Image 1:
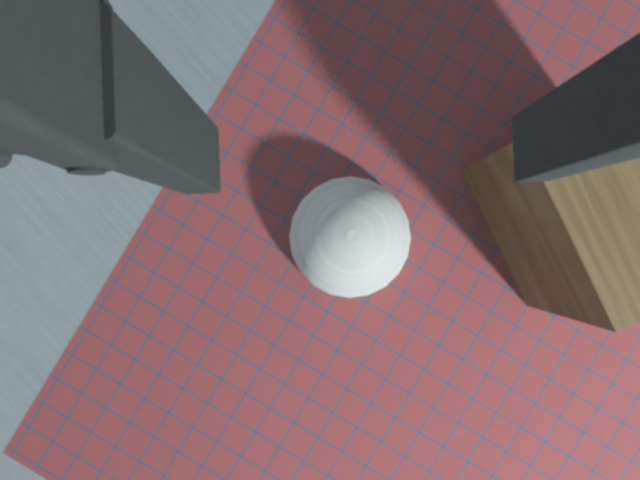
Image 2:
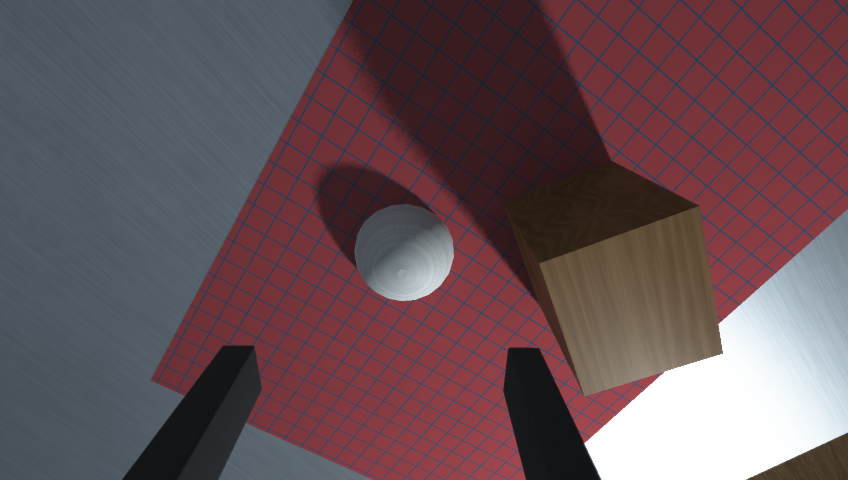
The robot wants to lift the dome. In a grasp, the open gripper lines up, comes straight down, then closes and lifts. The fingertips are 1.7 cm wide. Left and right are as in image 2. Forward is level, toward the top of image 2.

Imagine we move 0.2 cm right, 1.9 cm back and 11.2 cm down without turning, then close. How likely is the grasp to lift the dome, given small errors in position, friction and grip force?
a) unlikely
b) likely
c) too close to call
c
